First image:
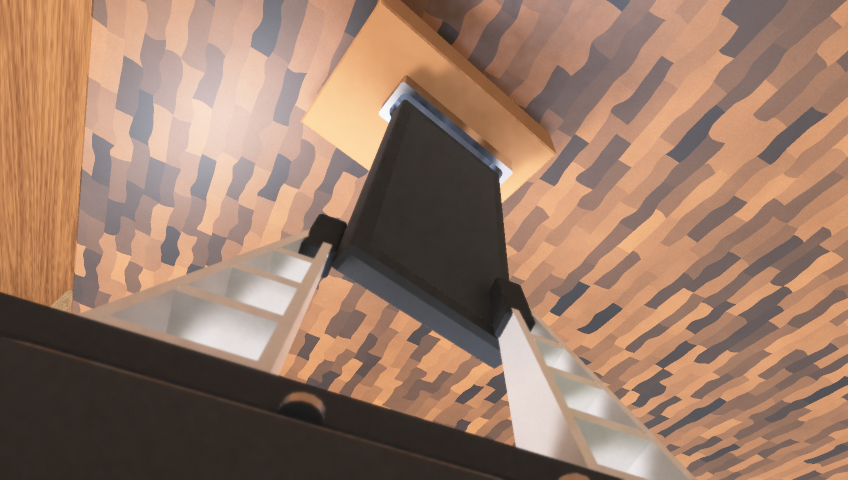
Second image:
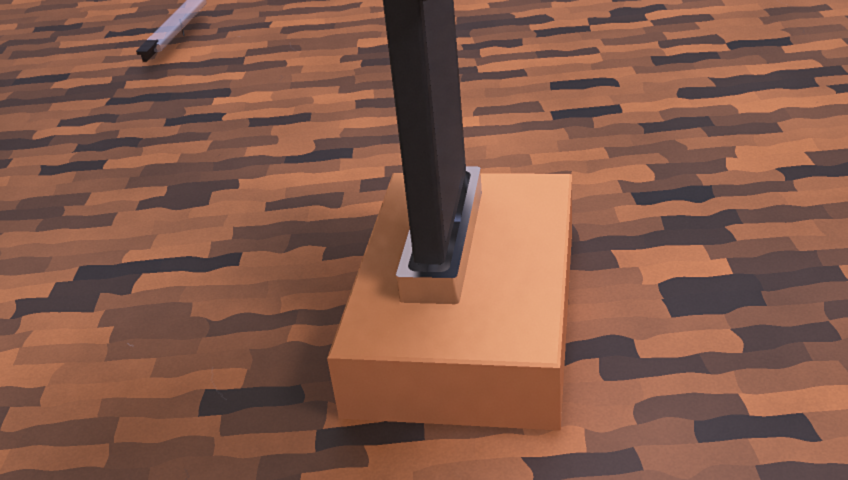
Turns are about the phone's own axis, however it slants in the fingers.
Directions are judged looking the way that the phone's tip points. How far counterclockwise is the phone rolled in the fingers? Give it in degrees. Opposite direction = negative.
-18
